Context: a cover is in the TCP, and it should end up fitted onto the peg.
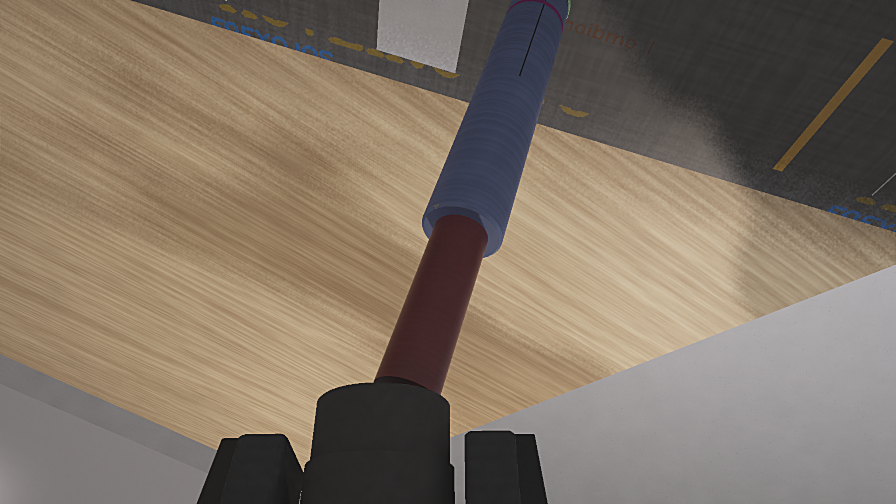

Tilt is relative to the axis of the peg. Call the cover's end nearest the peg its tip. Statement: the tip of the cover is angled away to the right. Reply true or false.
false
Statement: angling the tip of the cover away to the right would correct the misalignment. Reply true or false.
true
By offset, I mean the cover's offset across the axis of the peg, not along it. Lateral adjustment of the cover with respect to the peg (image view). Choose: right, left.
Right
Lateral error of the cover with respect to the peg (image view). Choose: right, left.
Left
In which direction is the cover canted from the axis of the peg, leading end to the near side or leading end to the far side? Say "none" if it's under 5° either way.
none
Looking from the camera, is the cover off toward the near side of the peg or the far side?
Near side
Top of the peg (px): [405, 393]
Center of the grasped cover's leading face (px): [384, 405]
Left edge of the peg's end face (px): [373, 382]
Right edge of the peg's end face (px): [437, 405]
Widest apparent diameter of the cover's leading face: 132 px
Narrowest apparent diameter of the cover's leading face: 43 px
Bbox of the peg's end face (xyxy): [373, 375, 438, 410]
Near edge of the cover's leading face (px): [392, 382]
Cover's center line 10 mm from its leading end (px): [380, 468]
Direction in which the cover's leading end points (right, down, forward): [0.00, -0.84, 0.54]
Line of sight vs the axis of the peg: 67.2°
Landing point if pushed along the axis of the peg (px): [391, 385]
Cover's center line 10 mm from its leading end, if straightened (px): [362, 464]
